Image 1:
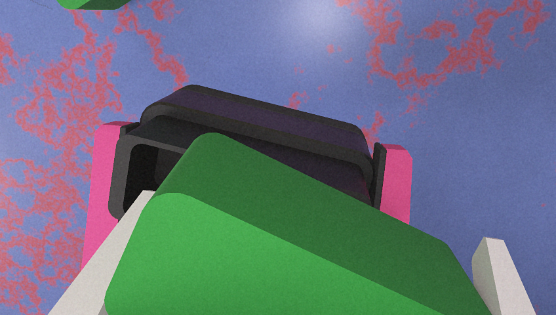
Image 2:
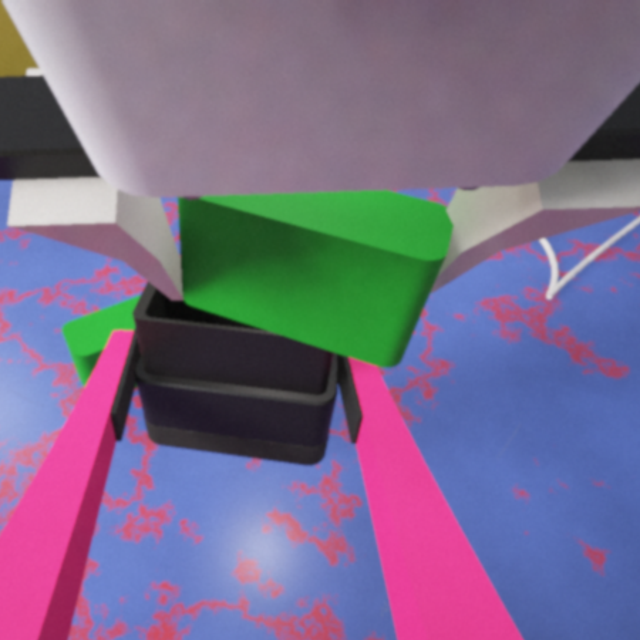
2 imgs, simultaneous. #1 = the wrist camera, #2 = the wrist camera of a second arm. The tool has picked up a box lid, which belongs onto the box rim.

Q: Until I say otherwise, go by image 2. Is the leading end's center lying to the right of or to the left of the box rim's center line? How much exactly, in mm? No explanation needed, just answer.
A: 14.5 mm right

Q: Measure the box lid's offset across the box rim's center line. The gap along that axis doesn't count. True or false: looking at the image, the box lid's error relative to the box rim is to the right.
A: True

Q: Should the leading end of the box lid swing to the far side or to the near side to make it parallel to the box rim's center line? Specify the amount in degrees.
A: 1 degree to the near side

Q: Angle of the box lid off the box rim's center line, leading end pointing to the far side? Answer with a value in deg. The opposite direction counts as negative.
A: 1

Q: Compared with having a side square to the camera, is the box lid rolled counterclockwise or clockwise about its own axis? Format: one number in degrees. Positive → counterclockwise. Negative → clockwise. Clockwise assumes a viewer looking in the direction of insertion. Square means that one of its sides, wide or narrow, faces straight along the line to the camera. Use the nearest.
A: -12

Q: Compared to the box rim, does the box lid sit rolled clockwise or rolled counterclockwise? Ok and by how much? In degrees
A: 13 degrees clockwise

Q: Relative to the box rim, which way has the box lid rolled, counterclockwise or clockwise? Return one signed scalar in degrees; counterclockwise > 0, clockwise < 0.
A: -13

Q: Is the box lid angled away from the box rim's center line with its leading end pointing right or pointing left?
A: left

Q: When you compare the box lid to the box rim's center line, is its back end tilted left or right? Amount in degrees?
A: 3 degrees right

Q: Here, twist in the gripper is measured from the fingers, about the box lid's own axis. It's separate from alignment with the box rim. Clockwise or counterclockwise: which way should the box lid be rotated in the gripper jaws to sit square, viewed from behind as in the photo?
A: Counterclockwise

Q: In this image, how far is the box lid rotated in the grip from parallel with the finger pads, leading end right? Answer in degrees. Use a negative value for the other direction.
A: -6

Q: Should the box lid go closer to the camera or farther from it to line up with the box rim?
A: Farther
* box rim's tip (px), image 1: x=236, y=207
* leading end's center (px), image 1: x=307, y=236
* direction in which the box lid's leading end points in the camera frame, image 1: [0.04, -0.31, 0.95]
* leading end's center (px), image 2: x=296, y=307
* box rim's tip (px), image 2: x=237, y=305
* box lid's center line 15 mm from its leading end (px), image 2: x=305, y=255
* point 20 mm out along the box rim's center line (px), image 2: x=236, y=235
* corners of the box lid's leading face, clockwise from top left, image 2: x=214, y=253, x=414, y=313, x=398, y=374, x=175, y=301
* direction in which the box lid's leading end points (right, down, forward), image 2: [-0.07, 0.68, 0.73]
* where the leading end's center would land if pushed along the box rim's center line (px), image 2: x=295, y=315
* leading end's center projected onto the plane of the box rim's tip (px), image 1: x=308, y=231

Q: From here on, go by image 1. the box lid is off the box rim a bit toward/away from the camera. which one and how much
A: away, 1.3 mm

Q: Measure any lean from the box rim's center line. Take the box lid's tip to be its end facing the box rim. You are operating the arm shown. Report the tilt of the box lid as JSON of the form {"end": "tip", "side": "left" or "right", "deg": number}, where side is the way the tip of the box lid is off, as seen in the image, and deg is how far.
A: {"end": "tip", "side": "left", "deg": 3}

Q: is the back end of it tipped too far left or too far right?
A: right

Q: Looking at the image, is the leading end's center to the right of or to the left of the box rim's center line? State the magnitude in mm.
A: 14.7 mm right

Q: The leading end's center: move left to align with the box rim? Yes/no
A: yes
